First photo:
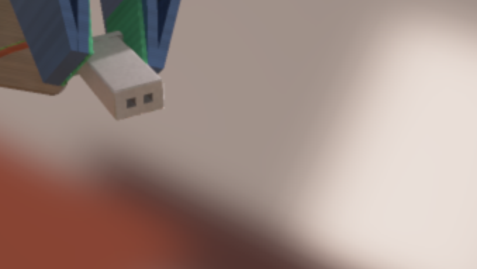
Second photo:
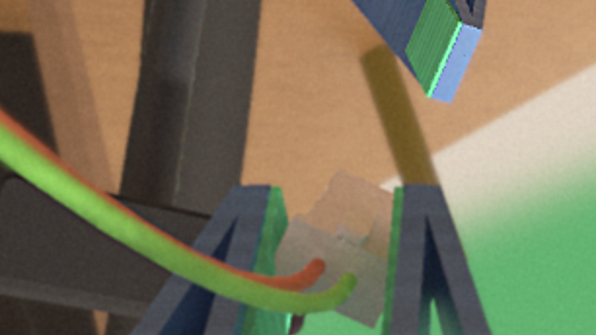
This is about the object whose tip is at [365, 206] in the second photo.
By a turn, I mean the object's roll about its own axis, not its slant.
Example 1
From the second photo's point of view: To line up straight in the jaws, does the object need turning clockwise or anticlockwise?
Anticlockwise
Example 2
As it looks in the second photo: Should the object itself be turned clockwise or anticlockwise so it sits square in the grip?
Anticlockwise
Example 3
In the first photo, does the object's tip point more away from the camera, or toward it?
Toward
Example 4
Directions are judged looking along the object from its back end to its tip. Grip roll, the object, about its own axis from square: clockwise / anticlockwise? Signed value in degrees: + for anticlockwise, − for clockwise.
-25
